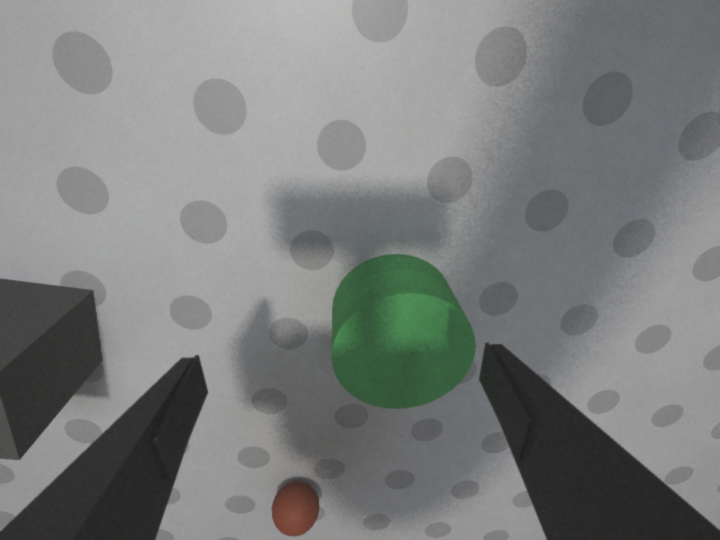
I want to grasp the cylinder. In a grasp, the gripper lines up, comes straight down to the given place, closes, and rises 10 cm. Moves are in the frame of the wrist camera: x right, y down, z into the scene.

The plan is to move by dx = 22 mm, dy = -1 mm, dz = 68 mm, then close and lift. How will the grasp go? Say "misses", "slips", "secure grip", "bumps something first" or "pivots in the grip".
secure grip
